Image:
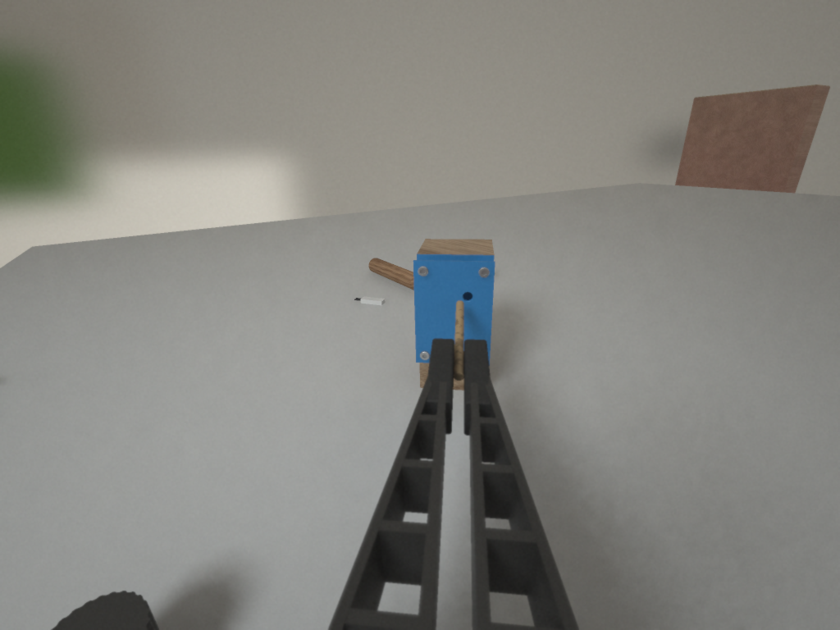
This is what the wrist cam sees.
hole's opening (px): [467, 296]
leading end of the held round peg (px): [460, 303]
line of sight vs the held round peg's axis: 27°
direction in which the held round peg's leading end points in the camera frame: [0.10, -0.46, 0.88]
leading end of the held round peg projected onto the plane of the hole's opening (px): [460, 297]
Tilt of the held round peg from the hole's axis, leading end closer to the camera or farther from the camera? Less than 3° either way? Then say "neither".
closer
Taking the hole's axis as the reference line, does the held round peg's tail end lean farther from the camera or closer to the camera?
farther
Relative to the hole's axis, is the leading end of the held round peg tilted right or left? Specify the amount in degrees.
2° left
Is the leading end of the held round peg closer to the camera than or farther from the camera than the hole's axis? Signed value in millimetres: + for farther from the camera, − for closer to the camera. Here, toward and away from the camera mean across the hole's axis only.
0
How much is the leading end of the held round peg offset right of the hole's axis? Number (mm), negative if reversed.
-4
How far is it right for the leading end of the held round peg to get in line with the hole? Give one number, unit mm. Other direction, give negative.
4
